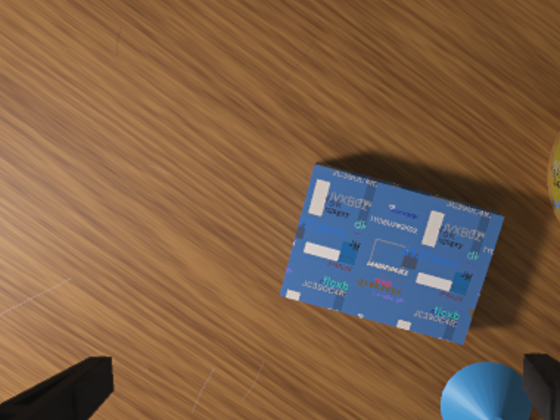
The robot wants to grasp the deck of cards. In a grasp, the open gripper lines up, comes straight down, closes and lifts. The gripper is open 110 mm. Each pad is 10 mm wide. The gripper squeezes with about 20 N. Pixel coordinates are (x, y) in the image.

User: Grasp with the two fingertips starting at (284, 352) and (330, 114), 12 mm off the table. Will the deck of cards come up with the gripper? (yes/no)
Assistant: yes
